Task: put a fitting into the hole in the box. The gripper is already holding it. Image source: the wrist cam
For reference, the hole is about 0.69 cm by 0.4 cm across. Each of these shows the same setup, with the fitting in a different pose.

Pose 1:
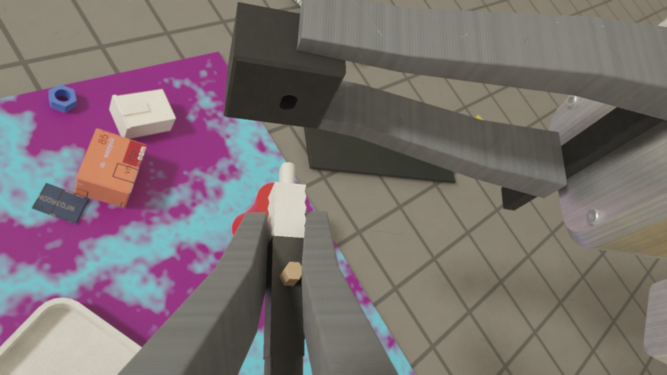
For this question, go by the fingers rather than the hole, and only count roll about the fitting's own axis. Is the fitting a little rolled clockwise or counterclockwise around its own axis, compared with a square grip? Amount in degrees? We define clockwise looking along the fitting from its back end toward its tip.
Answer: clockwise, 16 deg
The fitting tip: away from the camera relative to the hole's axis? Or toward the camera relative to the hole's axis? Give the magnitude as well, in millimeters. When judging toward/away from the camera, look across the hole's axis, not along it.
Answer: away, 0.2 mm
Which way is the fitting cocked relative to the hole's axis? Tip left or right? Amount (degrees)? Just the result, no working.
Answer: 0 deg
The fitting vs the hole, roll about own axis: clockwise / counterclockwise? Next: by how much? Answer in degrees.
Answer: 0 deg
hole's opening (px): (288, 102)
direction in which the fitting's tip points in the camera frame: [-0.02, -0.92, 0.39]
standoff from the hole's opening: 18.2 mm

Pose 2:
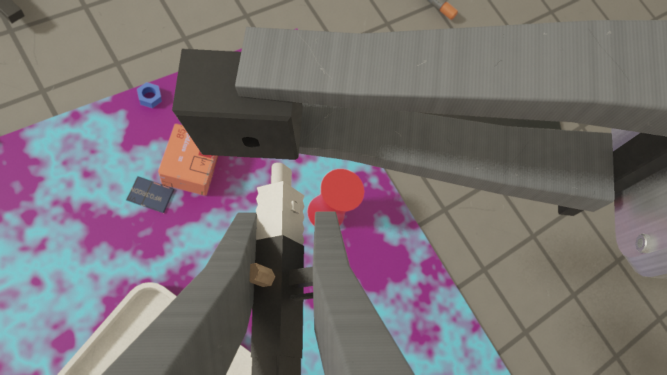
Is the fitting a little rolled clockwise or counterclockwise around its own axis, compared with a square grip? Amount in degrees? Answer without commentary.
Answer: counterclockwise, 28 deg
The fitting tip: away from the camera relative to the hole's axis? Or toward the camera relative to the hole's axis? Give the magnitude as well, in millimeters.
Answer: toward, 1.6 mm
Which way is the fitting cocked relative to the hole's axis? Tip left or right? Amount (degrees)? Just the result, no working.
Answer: left, 3 deg
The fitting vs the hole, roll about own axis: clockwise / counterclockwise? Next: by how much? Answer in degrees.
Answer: counterclockwise, 28 deg
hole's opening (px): (250, 142)
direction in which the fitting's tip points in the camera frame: [-0.02, -0.92, 0.39]
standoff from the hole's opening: 6.2 mm

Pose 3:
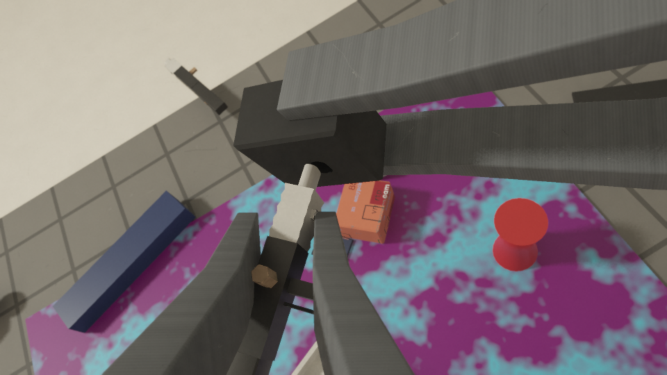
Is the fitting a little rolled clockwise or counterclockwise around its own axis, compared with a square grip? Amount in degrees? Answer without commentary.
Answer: counterclockwise, 14 deg
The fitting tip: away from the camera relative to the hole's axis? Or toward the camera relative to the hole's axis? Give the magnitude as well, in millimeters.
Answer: away, 0.3 mm
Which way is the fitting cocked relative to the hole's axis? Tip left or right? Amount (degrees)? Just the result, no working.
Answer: right, 11 deg
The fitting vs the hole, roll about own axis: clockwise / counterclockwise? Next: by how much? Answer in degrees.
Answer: clockwise, 14 deg
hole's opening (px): (321, 167)
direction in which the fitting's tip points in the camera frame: [0.28, -0.92, 0.28]
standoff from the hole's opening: 0.5 mm

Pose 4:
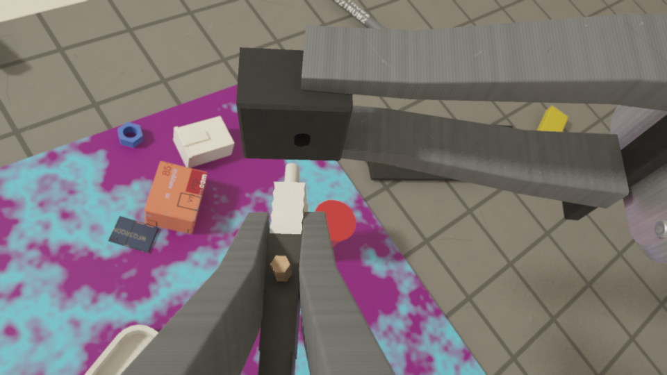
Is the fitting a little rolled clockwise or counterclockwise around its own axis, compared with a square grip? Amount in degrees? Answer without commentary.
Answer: 0 deg
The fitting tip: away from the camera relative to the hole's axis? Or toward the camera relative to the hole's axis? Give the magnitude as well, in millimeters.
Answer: 0.0 mm
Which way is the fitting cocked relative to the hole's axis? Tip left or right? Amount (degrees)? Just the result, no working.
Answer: right, 3 deg
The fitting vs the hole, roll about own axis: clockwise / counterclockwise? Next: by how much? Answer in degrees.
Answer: counterclockwise, 5 deg
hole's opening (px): (302, 140)
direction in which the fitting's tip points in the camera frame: [0.03, -0.89, 0.46]
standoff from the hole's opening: 8.0 mm

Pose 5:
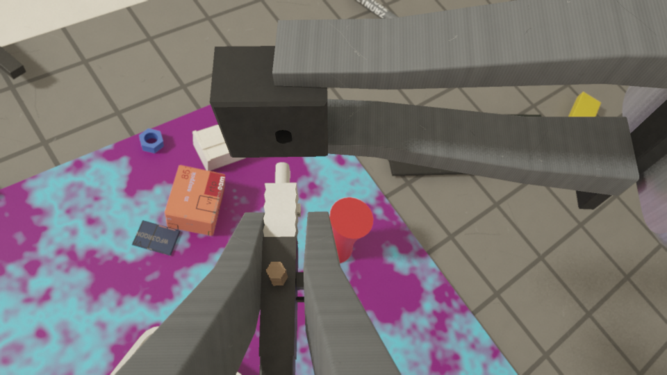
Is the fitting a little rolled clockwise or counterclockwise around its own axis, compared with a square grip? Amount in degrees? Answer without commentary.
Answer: 0 deg
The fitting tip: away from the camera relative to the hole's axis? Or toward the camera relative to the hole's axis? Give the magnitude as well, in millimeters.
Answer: 0.0 mm
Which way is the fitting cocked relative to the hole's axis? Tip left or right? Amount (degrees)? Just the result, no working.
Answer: 0 deg
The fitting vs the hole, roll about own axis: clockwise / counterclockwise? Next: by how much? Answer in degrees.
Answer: 0 deg
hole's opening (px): (283, 137)
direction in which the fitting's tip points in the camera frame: [-0.02, -0.92, 0.39]
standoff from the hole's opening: 8.4 mm

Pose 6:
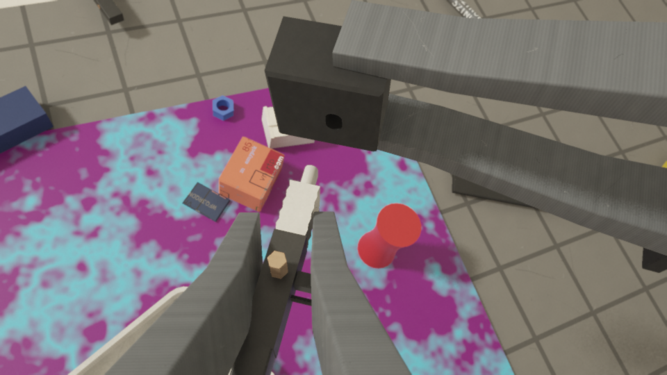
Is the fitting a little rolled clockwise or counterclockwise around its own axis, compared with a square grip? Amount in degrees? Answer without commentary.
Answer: clockwise, 2 deg
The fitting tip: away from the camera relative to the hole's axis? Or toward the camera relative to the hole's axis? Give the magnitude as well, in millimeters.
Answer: away, 8.0 mm
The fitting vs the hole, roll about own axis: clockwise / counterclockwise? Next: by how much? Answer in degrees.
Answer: clockwise, 2 deg
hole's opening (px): (333, 122)
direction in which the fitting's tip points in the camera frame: [0.23, -0.85, 0.48]
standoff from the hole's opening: 10.3 mm

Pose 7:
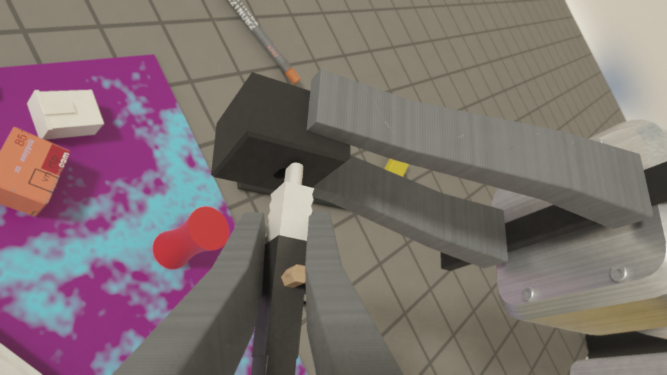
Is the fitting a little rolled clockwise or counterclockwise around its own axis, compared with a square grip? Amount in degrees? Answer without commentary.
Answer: clockwise, 26 deg
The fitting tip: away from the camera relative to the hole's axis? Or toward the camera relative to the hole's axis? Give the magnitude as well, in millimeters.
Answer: toward, 6.1 mm
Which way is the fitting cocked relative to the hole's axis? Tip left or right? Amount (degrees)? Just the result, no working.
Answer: right, 3 deg
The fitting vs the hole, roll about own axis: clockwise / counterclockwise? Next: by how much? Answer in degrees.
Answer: counterclockwise, 3 deg
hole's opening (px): (283, 173)
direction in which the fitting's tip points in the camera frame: [0.07, -0.92, 0.39]
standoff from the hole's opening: 1.1 mm

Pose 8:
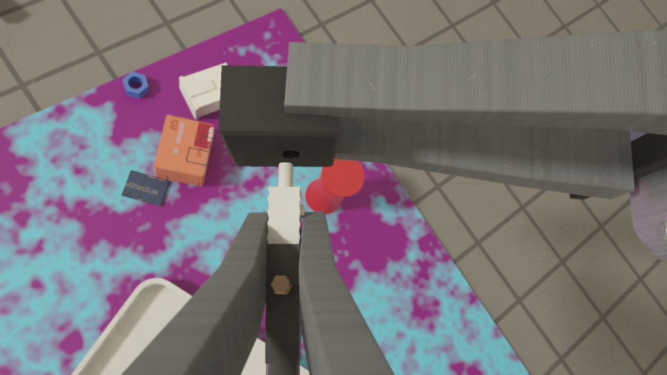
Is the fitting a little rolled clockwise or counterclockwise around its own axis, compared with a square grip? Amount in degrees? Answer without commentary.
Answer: 0 deg
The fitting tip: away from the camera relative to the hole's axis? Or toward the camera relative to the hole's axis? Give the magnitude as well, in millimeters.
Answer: toward, 4.1 mm
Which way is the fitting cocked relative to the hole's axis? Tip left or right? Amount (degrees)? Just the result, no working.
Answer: 0 deg
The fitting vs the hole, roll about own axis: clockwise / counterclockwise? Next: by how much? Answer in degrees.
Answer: counterclockwise, 2 deg
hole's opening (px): (291, 154)
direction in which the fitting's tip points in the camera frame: [-0.01, -0.98, 0.22]
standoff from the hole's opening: 4.0 mm
